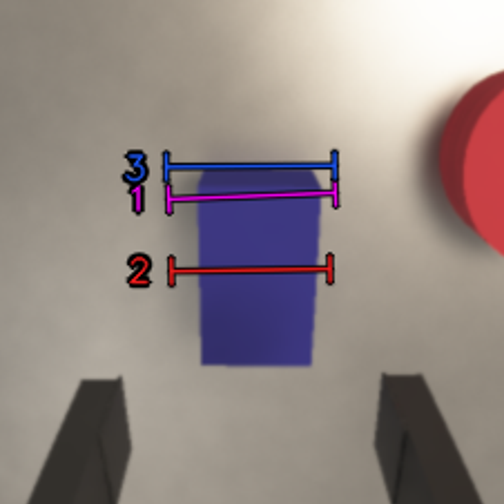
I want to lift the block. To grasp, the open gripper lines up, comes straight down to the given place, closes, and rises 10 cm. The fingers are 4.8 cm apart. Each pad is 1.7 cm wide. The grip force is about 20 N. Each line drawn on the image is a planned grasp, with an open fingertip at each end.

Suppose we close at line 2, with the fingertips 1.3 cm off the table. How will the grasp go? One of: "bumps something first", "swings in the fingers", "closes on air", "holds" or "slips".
holds
